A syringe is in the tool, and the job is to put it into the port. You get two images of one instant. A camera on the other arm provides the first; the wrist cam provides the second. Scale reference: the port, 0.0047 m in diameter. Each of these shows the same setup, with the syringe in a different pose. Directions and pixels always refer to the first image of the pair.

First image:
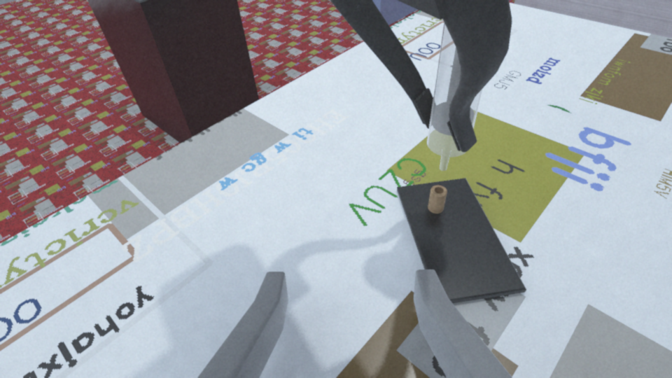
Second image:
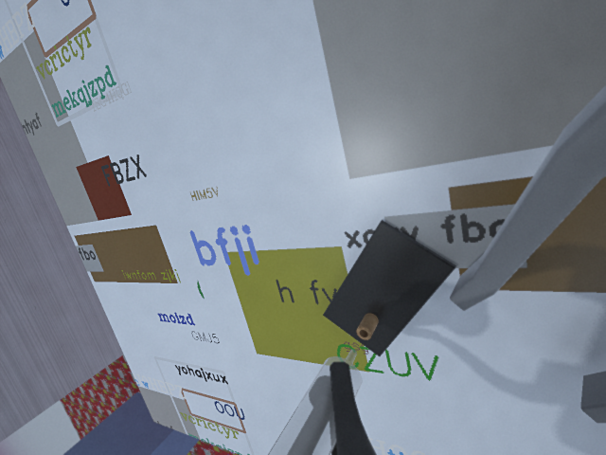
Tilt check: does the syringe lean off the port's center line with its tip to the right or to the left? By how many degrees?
0 degrees

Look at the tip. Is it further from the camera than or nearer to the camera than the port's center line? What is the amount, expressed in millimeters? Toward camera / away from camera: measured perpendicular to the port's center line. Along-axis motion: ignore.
0.0 mm

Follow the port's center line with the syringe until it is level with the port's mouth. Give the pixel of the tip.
(439, 190)

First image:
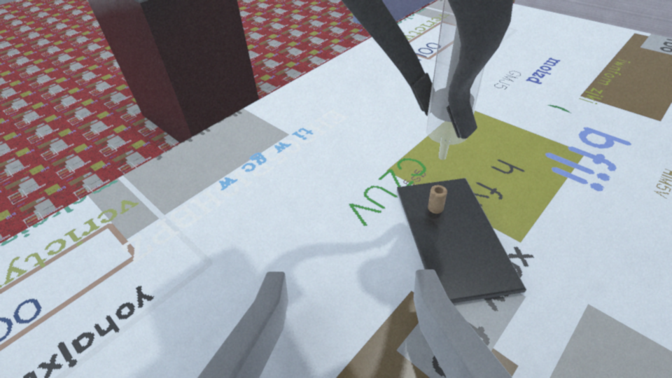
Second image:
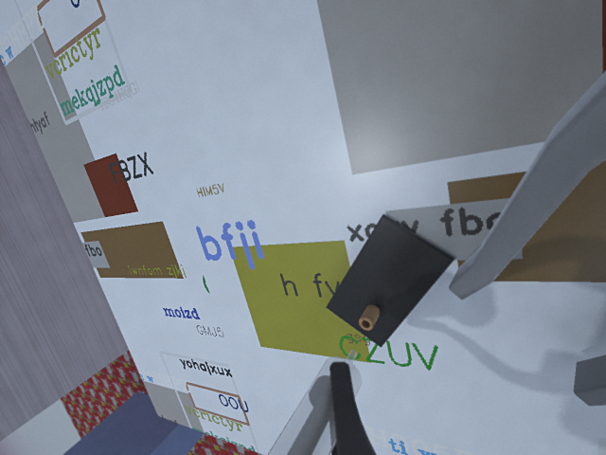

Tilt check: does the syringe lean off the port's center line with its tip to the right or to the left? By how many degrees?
0 degrees

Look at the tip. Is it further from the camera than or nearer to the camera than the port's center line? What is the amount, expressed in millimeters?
0.5 mm nearer

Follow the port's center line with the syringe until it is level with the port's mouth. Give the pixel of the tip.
(436, 190)

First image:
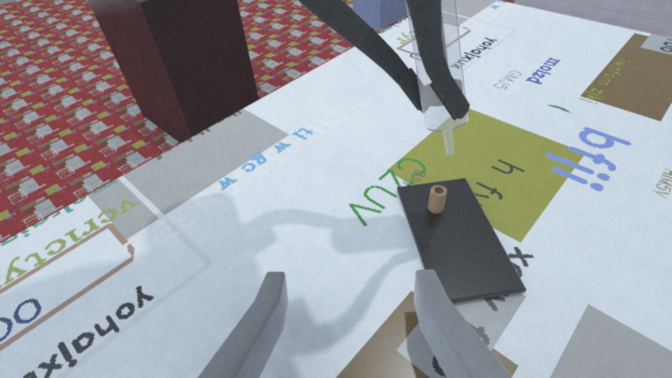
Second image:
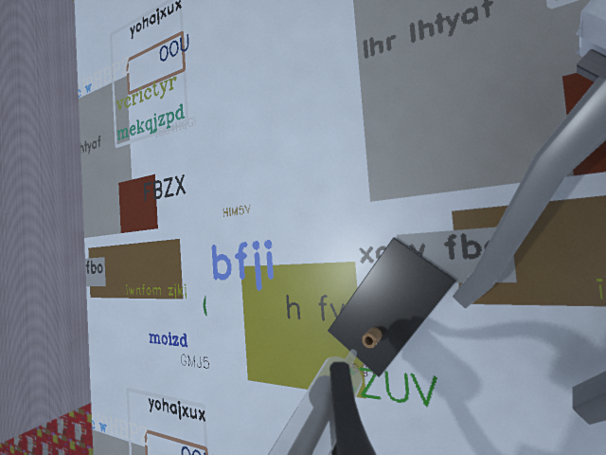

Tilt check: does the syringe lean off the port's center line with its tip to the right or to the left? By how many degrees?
16 degrees right

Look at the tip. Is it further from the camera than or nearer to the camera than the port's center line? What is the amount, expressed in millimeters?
0.9 mm nearer

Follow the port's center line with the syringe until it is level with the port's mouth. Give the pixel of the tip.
(442, 192)

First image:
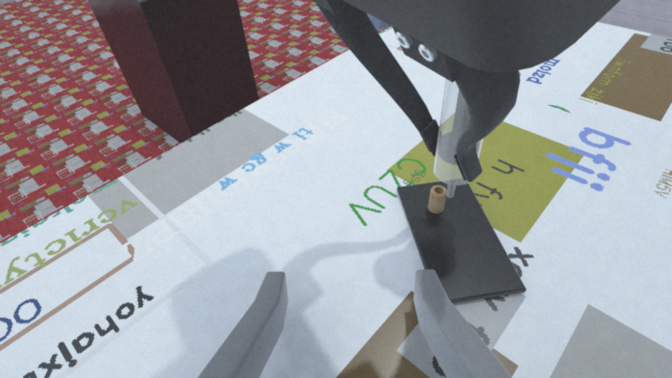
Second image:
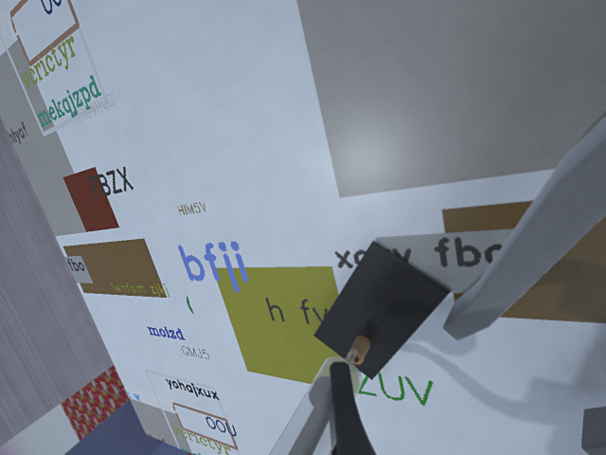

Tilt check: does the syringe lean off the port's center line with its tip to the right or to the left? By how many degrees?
2 degrees right

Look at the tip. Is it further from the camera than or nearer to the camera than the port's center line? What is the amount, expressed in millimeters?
5.0 mm nearer

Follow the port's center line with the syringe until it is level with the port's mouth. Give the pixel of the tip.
(449, 199)

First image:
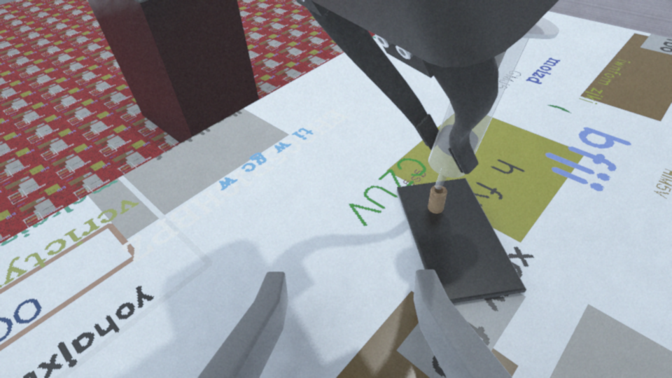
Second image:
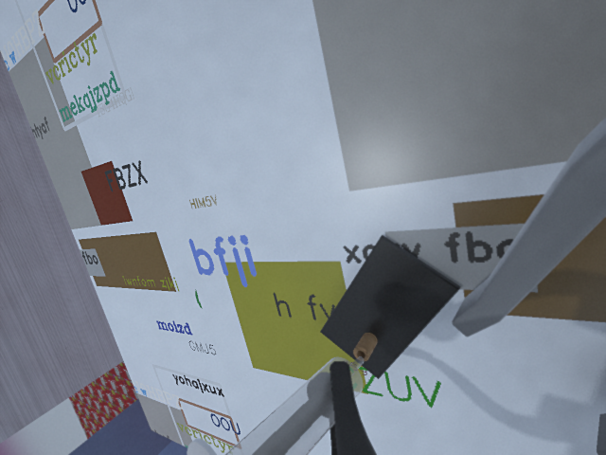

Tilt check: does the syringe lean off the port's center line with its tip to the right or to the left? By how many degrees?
9 degrees left

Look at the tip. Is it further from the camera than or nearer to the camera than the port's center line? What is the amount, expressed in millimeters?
1.4 mm nearer

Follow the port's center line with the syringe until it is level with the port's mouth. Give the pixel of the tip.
(437, 191)
